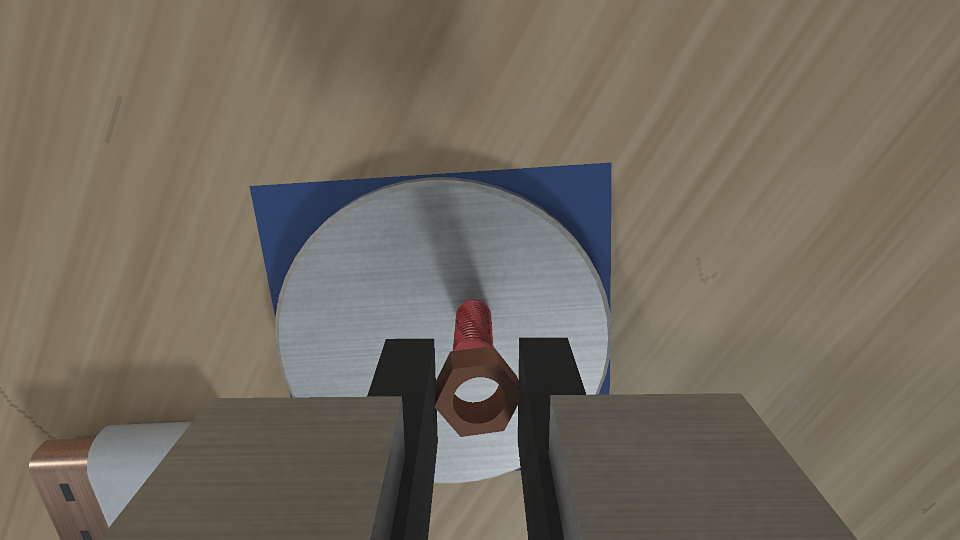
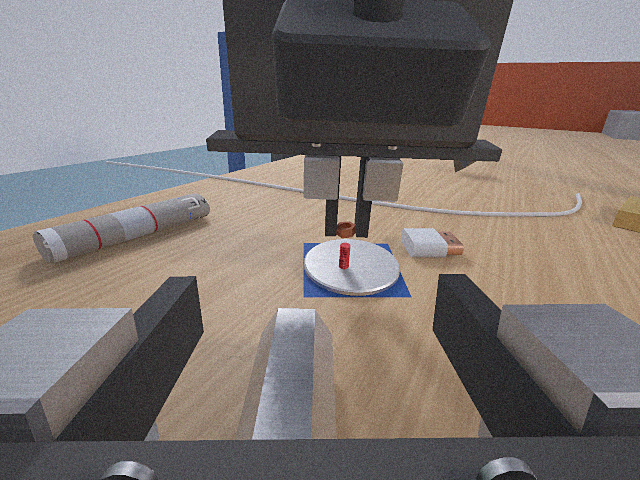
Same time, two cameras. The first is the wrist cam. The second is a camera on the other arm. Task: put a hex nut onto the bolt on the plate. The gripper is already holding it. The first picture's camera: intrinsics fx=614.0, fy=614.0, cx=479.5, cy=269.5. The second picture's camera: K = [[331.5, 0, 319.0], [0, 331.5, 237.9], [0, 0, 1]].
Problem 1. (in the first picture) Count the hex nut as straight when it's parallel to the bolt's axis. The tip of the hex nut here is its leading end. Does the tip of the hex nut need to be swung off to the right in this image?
Yes.
